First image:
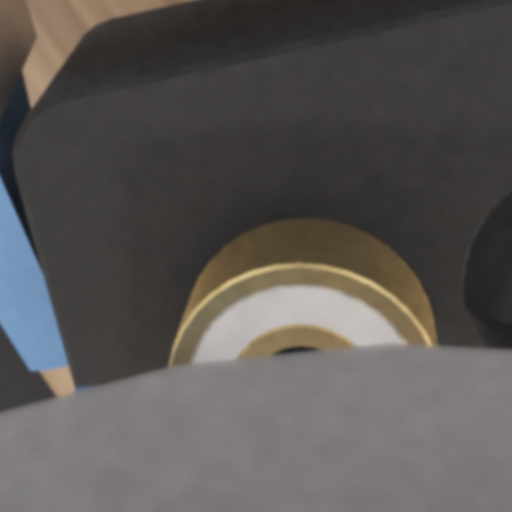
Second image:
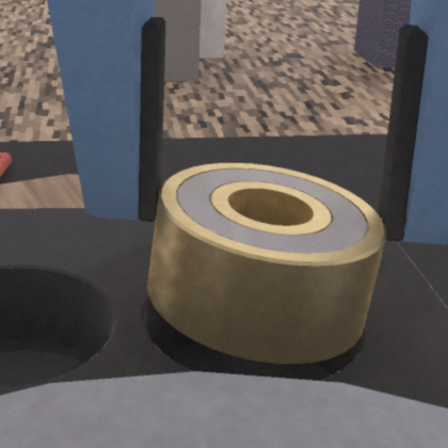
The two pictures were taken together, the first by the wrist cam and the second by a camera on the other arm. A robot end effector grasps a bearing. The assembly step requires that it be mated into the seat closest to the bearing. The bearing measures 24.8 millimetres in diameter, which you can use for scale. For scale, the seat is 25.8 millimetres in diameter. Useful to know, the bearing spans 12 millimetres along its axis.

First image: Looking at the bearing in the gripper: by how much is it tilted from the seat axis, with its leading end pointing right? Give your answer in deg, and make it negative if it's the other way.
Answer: 6
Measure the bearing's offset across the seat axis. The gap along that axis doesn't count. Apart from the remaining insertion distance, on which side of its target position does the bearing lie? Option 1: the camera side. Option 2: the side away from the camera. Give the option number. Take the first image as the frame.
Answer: 1
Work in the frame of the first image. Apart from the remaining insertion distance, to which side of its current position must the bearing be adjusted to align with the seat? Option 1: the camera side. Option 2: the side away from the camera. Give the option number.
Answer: 2
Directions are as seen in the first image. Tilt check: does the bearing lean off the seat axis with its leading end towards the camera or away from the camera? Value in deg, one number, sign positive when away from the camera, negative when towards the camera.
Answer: 1
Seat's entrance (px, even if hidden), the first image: (308, 341)
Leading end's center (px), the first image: (308, 336)
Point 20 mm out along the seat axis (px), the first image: (321, 445)
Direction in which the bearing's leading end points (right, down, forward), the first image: [0.11, -0.21, 0.97]
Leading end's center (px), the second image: (253, 296)
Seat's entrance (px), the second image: (250, 317)
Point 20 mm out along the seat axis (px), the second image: (260, 163)
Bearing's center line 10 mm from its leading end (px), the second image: (267, 219)
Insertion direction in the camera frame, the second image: [0.01, 0.94, 0.34]
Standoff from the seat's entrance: 4.4 mm
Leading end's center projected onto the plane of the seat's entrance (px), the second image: (251, 329)
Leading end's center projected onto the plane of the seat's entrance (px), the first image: (306, 317)
